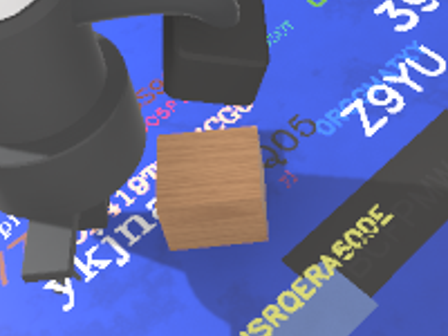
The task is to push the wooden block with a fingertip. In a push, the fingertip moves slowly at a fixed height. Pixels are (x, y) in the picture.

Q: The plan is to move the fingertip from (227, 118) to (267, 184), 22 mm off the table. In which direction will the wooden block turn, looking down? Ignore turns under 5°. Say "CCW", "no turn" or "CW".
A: CW
